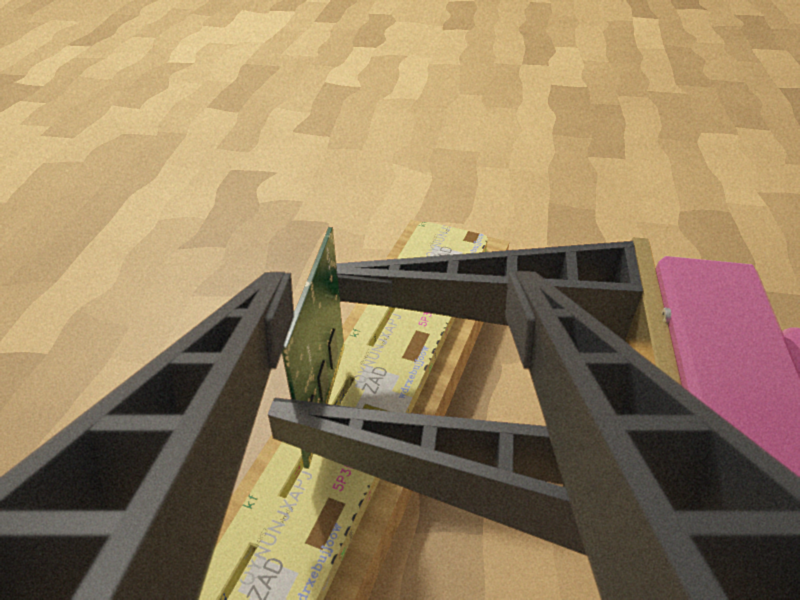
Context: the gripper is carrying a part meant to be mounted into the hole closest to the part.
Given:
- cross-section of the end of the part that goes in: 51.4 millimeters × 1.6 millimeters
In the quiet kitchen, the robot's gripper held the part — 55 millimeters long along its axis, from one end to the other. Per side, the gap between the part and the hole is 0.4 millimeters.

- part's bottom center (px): (326, 403)
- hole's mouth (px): (320, 431)
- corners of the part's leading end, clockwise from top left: (340, 349), (344, 349), (309, 467), (304, 467)
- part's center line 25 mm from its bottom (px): (319, 352)
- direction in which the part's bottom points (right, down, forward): [0.01, 0.74, 0.67]
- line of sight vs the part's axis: 38.9°
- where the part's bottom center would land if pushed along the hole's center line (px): (327, 416)

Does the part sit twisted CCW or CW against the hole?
It sits twisted 12.8° CCW.

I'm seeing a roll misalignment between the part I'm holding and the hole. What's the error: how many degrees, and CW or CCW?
12.8° CCW

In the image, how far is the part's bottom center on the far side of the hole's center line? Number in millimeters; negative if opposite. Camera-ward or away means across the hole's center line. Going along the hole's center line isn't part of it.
5.9

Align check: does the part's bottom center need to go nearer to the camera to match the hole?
yes

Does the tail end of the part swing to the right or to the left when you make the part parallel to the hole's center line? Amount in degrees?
0.2° right
